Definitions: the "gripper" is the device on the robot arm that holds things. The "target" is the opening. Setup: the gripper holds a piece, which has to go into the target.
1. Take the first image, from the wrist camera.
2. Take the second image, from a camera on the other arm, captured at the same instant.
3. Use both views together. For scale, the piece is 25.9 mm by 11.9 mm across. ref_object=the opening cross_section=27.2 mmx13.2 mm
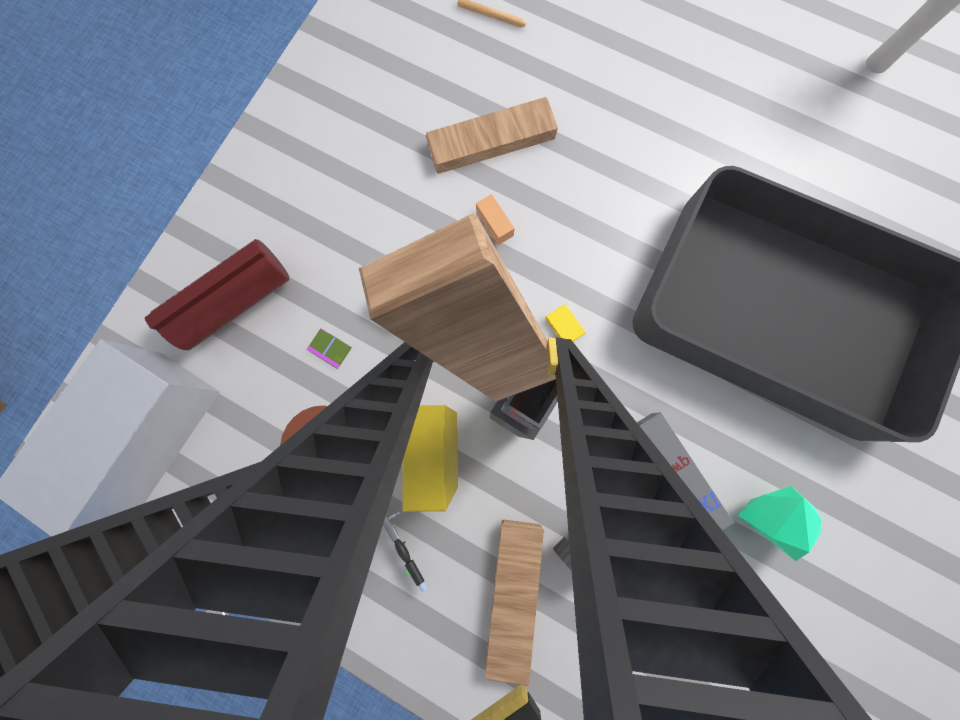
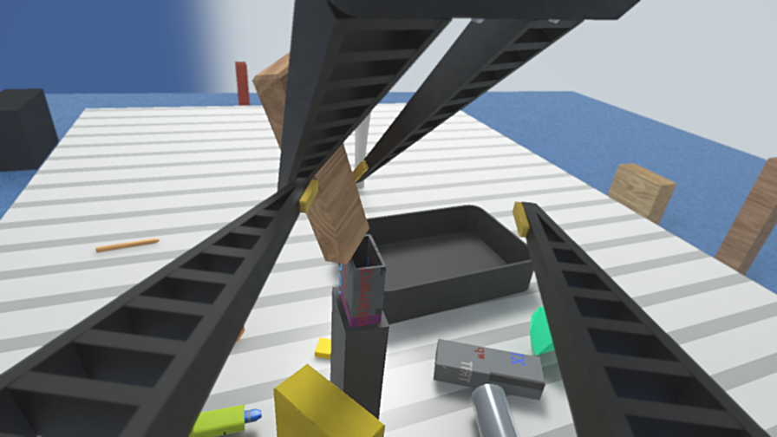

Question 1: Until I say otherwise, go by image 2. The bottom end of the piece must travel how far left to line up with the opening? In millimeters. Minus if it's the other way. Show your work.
Tip at (348, 246), opening at (362, 251)
Gap along the axis ≈ 5.0 mm
Pushed straight in, it lands at (348, 254)
Its miss has a component of 14.2 px left
Scale that way ≈ 2.01 px/mm
Offset = 14.2 / 2.01 = 7.1 mm
So: -7.1
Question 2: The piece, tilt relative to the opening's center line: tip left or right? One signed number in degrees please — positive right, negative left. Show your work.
Tip at (348, 246)
50 mm back along its center line: (317, 157)
If it were straight, that would be at (352, 148)
The difference has a component of 33.8 px left
At about 2.37 px/mm, that's 33.8 / 2.37 = 14.3 mm
Its back end leans asin(14.3 / 50) = 17° that way, so its tip points right
So: 17
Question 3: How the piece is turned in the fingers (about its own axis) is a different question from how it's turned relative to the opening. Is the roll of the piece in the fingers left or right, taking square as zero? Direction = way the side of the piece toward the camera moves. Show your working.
Across its tip, its midline runs from (340, 245) to (357, 247)
Square in the fingers, that would run from (342, 242) to (354, 249)
So it's rolled about 24° right
So: right
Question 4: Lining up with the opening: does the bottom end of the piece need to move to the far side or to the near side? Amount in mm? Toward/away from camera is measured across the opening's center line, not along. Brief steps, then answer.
Tip at (348, 246), opening at (362, 251)
Gap along the axis ≈ 5.0 mm
Pushed straight in, it lands at (348, 254)
Its miss has a component of 4.1 px to the near side
Scale that way ≈ 1.13 px/mm
Offset = 4.1 / 1.13 = 3.6 mm
So: 3.6 mm to the far side
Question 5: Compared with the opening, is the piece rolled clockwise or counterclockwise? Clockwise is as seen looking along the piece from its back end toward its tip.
clockwise
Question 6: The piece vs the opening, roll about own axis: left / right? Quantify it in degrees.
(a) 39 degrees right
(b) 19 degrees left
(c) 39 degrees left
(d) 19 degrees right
c
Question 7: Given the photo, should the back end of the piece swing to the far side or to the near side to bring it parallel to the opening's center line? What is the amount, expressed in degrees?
8 degrees to the far side
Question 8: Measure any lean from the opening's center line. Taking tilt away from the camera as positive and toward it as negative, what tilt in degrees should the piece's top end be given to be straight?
+8°
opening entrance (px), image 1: (542, 383)
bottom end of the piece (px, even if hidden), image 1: (523, 375)
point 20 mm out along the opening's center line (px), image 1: (549, 377)
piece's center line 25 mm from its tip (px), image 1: (506, 356)
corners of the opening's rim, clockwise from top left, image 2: (344, 238), (368, 235), (382, 265), (356, 268)
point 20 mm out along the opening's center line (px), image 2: (364, 216)
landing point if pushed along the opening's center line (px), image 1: (522, 376)
